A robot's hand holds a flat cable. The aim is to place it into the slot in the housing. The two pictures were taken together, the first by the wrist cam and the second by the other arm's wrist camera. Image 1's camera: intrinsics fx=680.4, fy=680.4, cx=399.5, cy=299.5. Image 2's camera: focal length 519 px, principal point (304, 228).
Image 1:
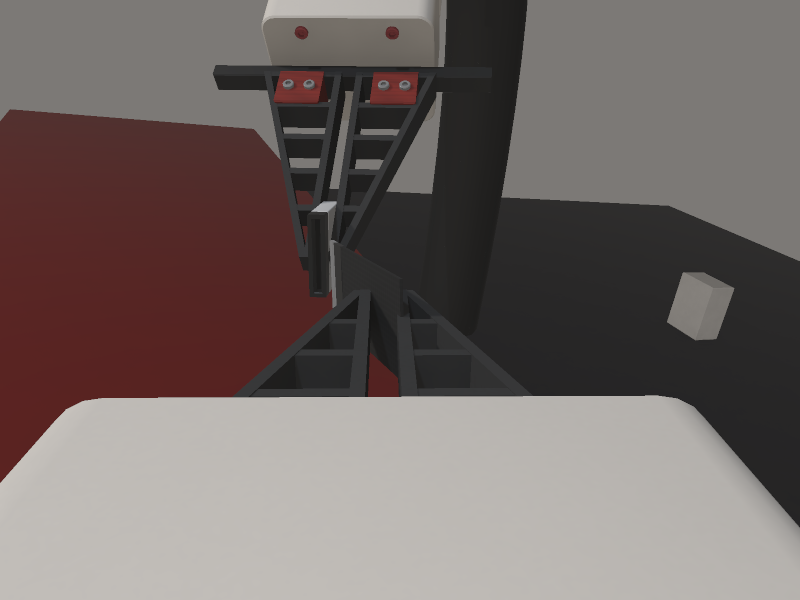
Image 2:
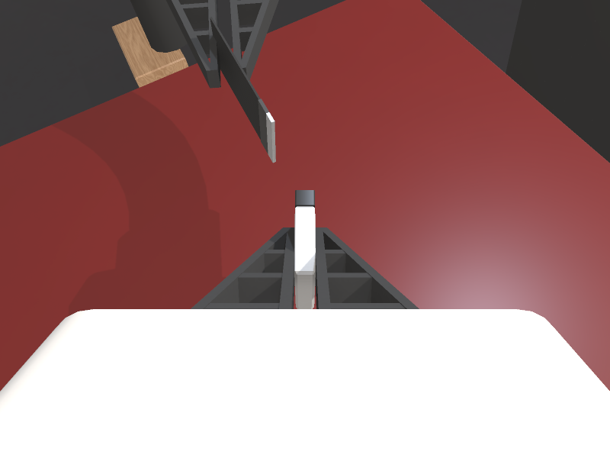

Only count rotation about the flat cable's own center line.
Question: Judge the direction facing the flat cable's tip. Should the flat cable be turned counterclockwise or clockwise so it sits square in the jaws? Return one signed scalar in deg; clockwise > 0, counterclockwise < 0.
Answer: -1.6

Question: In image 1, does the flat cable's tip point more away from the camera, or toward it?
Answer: away
